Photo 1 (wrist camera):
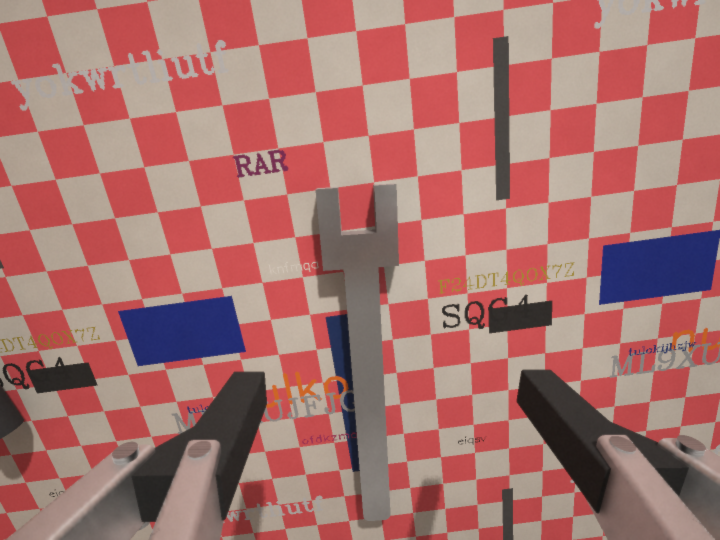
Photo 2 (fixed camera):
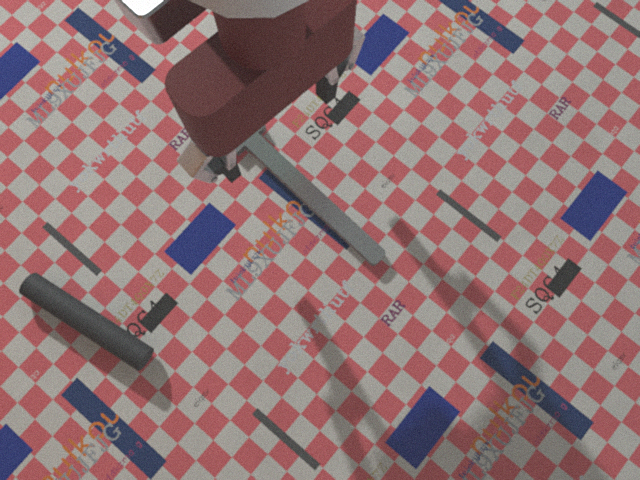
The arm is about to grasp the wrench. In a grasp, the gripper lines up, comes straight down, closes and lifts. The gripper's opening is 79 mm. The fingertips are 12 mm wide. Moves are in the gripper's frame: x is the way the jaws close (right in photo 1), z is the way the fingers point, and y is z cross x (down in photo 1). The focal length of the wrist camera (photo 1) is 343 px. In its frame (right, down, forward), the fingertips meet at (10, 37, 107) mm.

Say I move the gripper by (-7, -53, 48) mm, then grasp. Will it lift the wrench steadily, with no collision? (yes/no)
yes
